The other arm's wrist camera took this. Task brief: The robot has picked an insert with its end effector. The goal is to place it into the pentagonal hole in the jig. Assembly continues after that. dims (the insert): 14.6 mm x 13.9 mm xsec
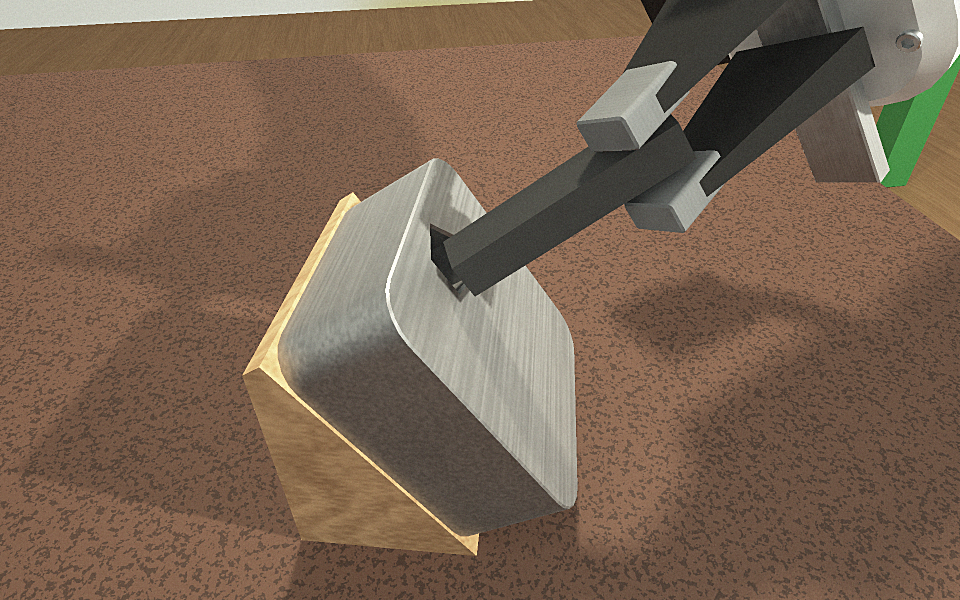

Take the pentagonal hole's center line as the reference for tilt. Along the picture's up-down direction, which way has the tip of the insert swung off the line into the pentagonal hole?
Downward
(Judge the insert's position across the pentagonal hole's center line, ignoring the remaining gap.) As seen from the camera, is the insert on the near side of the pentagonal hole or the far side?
near
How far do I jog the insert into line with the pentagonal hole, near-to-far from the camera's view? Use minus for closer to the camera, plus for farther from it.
+3.3 mm
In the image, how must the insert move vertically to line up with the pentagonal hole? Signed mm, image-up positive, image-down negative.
+3.6 mm
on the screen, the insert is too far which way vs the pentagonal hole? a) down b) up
a
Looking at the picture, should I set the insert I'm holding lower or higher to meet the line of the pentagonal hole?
higher
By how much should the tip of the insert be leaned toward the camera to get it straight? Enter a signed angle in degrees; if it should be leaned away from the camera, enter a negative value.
-11°
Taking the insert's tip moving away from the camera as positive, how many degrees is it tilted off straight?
-11°
